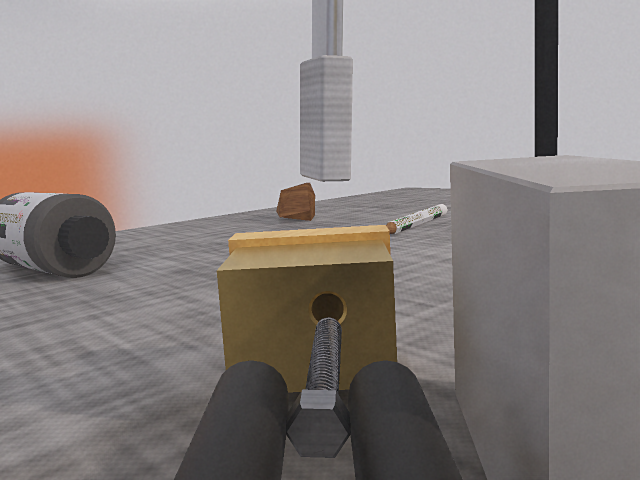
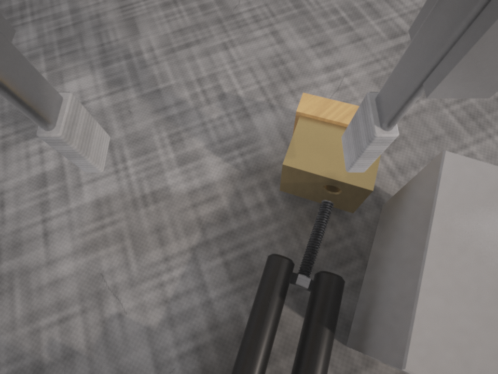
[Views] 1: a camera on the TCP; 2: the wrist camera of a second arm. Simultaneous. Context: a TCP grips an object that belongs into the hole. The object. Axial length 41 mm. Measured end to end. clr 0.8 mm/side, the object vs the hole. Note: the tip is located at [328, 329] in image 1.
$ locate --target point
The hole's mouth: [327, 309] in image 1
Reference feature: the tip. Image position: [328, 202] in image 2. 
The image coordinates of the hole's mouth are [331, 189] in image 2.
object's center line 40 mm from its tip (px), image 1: [317, 427]
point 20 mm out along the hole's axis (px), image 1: [327, 339]
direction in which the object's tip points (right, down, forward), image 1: [0.06, -0.22, 0.97]
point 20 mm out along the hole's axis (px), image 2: [321, 228]
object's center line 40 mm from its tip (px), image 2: [300, 284]
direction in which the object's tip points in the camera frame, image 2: [0.38, -0.88, 0.29]
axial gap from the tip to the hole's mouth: 5 mm
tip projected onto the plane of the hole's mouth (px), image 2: [330, 192]
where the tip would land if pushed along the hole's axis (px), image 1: [328, 321]
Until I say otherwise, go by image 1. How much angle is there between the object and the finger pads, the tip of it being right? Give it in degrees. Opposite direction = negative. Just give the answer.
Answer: 3
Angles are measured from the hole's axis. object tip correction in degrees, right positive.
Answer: -2
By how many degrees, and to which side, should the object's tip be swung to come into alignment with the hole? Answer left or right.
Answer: 2 degrees, left
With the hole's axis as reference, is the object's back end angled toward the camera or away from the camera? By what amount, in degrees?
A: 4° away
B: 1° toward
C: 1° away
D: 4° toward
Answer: A
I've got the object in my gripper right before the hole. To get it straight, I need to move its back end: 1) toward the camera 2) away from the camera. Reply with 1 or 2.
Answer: 1
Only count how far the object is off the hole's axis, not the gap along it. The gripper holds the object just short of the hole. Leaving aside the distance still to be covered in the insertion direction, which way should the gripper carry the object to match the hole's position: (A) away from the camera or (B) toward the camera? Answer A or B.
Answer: B
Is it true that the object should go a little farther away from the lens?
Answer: No
